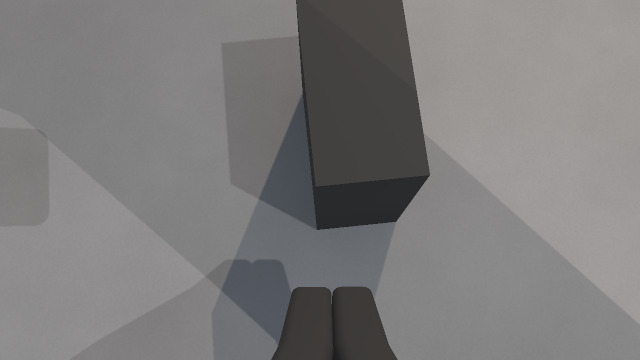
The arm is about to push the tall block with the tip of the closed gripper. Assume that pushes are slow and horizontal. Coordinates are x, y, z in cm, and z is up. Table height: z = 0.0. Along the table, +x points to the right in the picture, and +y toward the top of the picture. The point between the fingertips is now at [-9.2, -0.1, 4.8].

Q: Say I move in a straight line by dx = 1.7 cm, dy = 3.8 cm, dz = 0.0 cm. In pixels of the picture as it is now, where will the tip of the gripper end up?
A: [396, 173]

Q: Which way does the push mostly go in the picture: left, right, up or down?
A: up

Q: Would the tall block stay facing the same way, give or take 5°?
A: No

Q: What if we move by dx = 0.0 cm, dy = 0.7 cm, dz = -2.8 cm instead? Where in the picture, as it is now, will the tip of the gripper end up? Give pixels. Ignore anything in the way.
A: [329, 299]

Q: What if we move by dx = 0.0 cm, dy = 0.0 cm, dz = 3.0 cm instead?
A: [334, 324]
